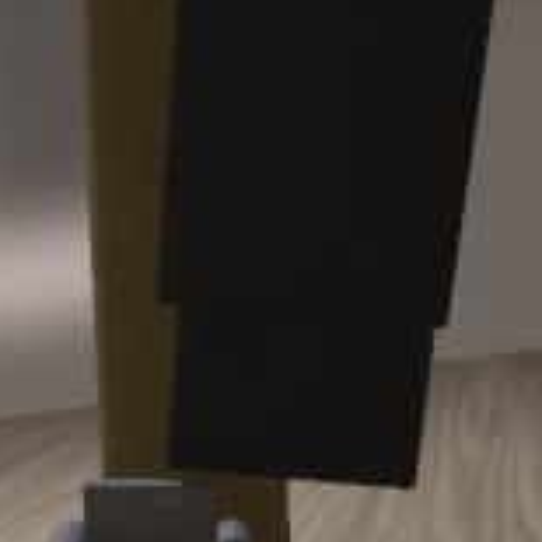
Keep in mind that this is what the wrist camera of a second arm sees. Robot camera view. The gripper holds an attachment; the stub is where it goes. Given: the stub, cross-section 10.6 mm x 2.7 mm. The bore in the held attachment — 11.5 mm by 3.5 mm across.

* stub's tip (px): (150, 482)
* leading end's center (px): (285, 464)
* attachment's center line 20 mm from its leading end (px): (311, 216)
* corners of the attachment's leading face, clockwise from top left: (166, 439), (392, 459), (417, 491), (165, 469)
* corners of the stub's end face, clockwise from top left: (85, 479), (216, 480), (217, 486), (82, 485)
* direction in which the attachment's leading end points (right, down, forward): [-0.08, 0.98, 0.19]
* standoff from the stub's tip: 1 mm
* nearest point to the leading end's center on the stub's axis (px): (150, 468)
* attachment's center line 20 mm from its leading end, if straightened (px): (288, 215)
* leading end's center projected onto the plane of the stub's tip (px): (285, 477)

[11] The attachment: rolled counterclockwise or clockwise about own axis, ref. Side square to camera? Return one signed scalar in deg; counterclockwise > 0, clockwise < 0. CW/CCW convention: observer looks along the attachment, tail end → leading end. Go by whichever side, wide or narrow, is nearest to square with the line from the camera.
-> 6

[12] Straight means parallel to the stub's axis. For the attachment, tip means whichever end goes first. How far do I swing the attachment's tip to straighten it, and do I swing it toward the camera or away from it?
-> 2°, toward the camera

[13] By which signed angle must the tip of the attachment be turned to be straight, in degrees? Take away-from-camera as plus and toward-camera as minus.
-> -2°

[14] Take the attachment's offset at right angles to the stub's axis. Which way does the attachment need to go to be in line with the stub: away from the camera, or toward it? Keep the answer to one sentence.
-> It needs to go toward the camera.

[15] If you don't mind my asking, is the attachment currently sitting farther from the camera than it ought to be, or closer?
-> farther

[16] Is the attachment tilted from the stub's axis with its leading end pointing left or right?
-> left

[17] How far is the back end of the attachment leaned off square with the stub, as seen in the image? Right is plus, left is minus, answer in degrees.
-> 5°

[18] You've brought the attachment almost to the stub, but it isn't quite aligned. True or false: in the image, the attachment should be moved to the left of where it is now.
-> True

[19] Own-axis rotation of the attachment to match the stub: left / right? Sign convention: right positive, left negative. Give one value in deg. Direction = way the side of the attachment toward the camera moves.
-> -2
